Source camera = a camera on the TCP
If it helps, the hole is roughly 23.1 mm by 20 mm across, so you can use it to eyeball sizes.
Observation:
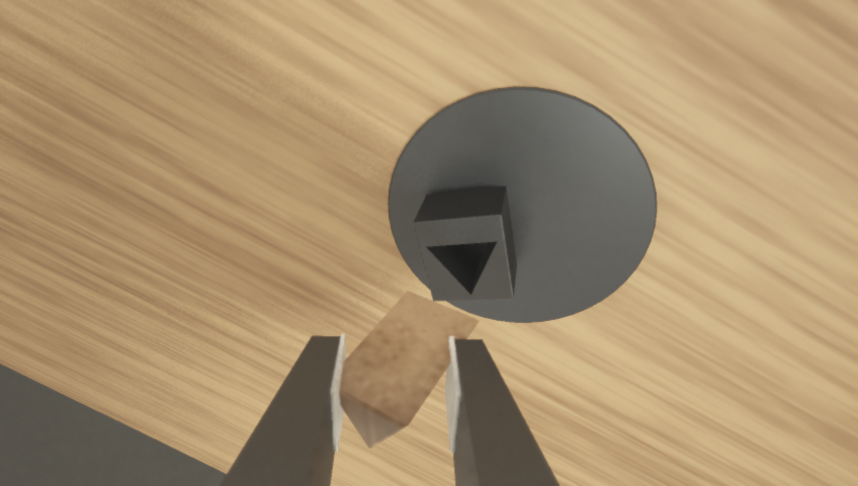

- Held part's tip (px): [443, 319]
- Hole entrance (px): [464, 261]
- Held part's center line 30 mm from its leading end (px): [381, 400]
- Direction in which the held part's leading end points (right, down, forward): [0.51, -0.54, 0.68]
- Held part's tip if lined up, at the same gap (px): [449, 319]
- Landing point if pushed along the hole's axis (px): [459, 262]
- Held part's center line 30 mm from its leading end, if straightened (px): [418, 406]
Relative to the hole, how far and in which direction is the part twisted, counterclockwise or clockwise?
It's twisted 15° clockwise.
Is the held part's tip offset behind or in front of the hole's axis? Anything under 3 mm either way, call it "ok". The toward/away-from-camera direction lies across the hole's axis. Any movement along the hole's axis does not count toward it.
ok
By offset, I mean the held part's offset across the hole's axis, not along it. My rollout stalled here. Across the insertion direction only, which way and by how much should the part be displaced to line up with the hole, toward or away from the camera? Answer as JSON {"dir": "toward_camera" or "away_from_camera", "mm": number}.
{"dir": "toward_camera", "mm": 0.9}
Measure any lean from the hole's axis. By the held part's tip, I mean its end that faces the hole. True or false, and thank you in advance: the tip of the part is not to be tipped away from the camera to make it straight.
False
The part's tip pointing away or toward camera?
toward
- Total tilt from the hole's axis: 19 degrees
